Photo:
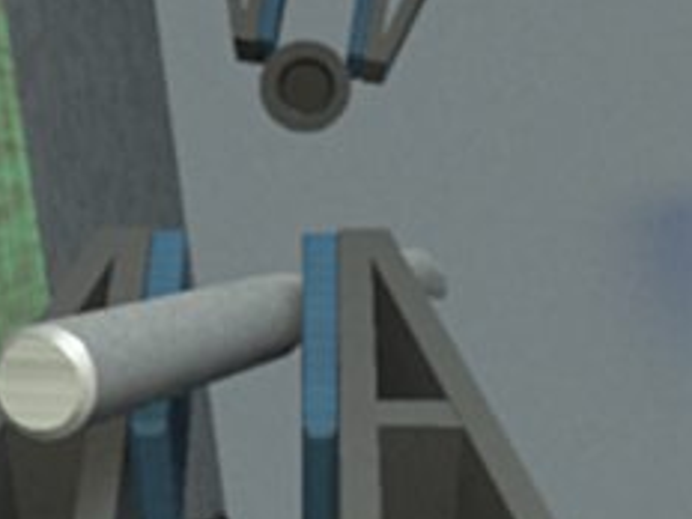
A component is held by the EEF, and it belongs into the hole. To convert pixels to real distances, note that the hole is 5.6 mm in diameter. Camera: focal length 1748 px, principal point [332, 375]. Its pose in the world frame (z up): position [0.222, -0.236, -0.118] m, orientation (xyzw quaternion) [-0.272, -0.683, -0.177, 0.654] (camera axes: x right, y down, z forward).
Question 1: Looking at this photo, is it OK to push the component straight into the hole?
No. Swing the component's tail end 18.1° to the right, pivoting on its leading end. Move the component 9.6 mm to the left and 14.8 mm toward the top of the picture. Then guide it straight in.
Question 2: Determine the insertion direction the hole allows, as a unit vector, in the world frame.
[-0.88, 0.47, -0.07]
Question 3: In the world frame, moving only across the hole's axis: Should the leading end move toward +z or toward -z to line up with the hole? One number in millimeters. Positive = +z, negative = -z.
-7.7
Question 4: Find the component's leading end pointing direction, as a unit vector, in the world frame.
[-0.83, 0.51, 0.23]
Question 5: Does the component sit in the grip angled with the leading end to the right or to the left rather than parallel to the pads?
right
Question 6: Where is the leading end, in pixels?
[425, 273]
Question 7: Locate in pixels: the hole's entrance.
[305, 86]
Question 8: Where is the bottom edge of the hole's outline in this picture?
[305, 112]
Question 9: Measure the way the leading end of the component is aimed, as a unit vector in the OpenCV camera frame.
[0.30, -0.13, 0.95]
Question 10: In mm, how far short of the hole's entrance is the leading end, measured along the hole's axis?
Hard to tell from nearly end-on: roughly 40 to 60 mm. A look from the side would settle it.
